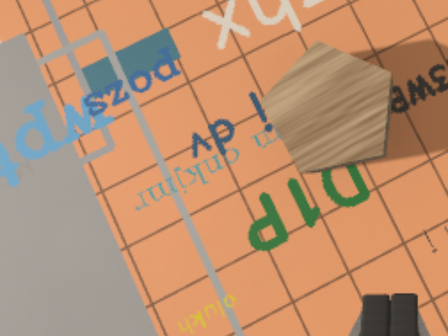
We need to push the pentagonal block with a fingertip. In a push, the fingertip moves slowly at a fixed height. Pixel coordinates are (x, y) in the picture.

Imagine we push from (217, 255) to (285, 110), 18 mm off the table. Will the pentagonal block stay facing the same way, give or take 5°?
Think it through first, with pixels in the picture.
In the picture, it goes mostly up.
The center of mass is at (335, 112). Projected to the push's height, it's at (332, 109).
The push's line passes left of the center of mass.
Pushing up, left of the center of mass, turns it clockwise.
Answer: No
